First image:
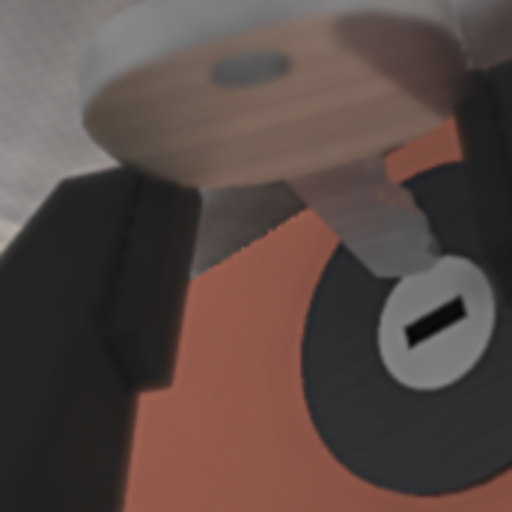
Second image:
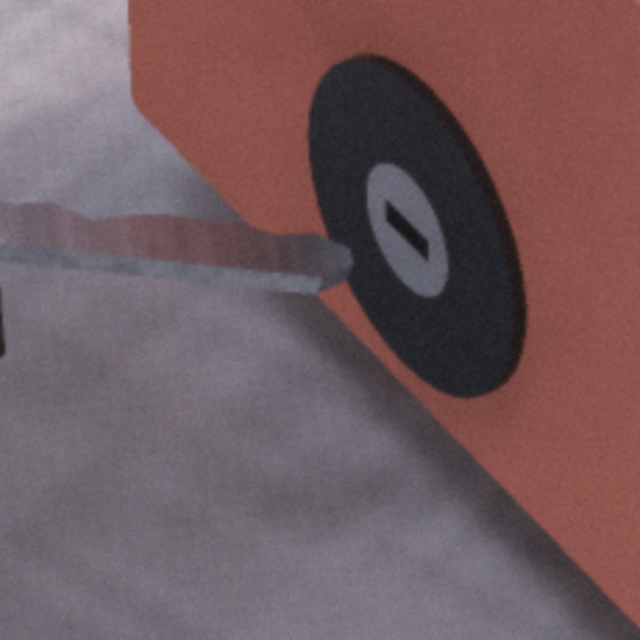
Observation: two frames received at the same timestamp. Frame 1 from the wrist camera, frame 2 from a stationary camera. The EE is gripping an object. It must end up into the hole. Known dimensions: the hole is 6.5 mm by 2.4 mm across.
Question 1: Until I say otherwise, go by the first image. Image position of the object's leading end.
(415, 263)

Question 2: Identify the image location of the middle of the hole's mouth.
(435, 322)

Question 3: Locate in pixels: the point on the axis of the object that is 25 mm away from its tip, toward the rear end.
(350, 180)

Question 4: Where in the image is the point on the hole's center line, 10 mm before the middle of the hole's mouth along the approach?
(360, 292)

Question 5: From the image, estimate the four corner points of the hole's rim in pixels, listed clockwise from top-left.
(403, 327), (461, 293), (468, 316), (409, 350)

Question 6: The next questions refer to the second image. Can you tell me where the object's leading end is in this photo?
(348, 264)

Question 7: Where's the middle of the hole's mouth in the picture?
(406, 230)

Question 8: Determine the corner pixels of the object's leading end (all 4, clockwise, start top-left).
(349, 248), (353, 263), (346, 280), (343, 265)

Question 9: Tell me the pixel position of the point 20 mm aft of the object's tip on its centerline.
(121, 239)

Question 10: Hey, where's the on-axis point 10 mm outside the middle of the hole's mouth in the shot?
(308, 272)

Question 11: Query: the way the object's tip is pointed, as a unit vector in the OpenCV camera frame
[0.95, 0.12, 0.30]

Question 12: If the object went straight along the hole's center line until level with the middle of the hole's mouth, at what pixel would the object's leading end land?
(390, 246)

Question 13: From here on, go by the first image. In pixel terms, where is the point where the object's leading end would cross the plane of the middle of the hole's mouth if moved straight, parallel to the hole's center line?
(446, 277)

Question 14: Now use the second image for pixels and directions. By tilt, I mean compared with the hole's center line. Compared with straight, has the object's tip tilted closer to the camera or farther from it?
Closer to the camera.

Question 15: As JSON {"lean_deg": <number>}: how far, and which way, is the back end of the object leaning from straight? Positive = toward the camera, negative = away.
{"lean_deg": -5}

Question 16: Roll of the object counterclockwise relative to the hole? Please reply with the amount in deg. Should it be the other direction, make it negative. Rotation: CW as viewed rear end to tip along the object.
-7

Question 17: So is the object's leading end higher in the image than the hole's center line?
No

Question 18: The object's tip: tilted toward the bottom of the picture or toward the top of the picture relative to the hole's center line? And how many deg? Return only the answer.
28° down

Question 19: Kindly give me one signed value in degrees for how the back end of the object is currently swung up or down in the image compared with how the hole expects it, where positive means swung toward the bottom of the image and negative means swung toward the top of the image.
-28°

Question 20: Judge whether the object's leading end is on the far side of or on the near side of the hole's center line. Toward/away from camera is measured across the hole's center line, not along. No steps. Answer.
Far side

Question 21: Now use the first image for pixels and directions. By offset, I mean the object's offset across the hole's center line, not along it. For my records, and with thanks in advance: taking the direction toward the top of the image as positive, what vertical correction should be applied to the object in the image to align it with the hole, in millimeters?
-4.0 mm

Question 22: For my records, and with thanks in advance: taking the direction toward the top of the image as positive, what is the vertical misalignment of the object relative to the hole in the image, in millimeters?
+4.0 mm
